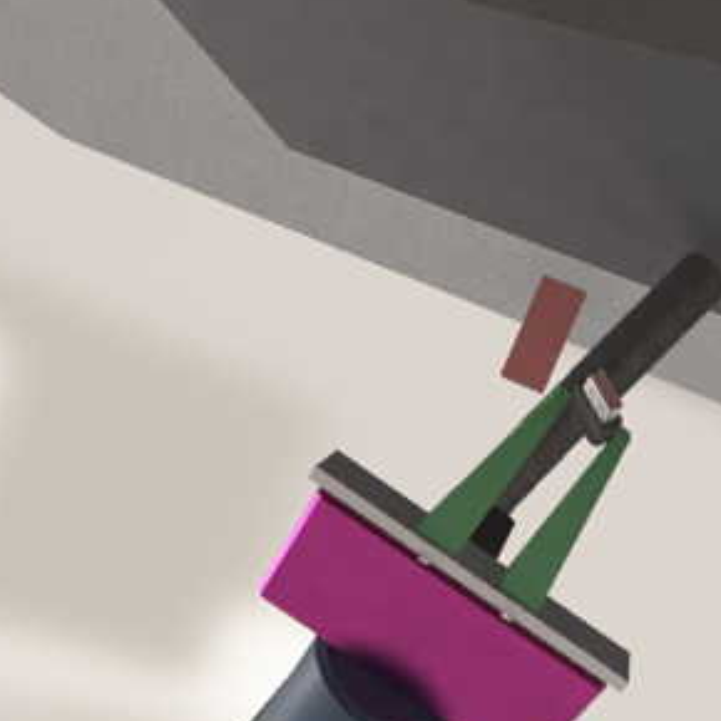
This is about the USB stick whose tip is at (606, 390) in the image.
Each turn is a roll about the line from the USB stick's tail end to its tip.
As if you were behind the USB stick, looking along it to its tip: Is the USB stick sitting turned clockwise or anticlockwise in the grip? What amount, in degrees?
27.2° anticlockwise
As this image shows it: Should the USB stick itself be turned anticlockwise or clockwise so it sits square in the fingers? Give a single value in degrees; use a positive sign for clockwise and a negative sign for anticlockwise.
-27.2
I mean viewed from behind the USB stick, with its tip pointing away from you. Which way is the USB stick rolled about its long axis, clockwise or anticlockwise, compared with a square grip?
Anticlockwise
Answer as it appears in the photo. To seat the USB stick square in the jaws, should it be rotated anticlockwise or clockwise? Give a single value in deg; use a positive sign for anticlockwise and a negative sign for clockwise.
27.2
